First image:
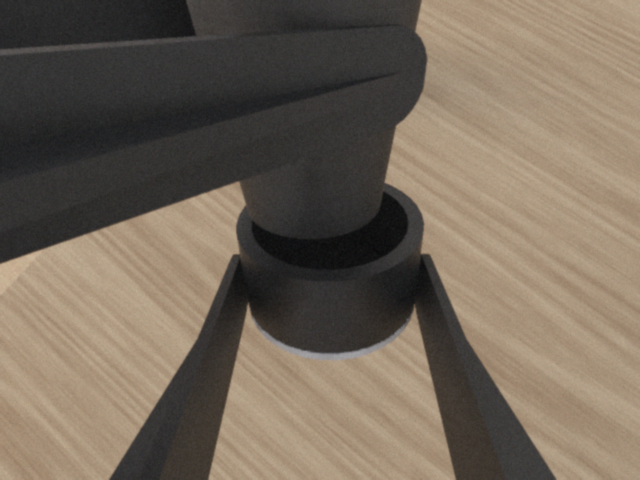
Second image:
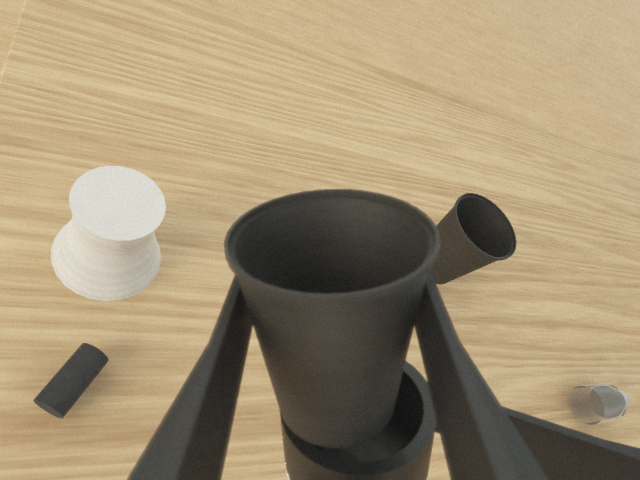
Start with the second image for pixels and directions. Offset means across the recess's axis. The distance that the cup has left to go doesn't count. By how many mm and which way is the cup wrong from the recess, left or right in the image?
6.9 mm left
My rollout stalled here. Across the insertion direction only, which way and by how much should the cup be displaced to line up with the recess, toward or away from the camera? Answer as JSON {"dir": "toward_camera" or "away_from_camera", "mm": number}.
{"dir": "away_from_camera", "mm": 0.8}
